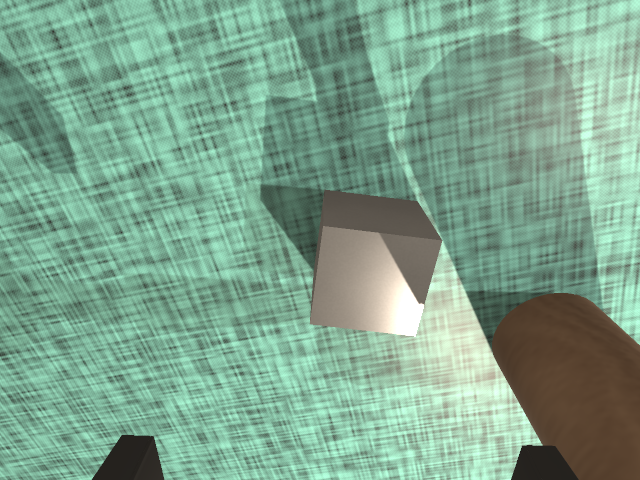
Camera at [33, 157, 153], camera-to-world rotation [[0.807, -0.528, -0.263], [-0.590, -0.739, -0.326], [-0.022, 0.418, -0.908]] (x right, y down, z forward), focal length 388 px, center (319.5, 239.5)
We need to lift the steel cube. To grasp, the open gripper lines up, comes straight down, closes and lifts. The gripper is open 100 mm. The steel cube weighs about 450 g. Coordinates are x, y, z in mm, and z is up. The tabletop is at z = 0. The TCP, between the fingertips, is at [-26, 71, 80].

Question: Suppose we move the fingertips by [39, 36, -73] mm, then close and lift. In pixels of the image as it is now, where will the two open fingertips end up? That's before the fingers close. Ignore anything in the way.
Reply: [235, 202] and [488, 205]

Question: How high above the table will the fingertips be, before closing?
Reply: 7 mm

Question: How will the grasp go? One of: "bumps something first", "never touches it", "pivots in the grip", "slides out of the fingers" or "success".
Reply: success
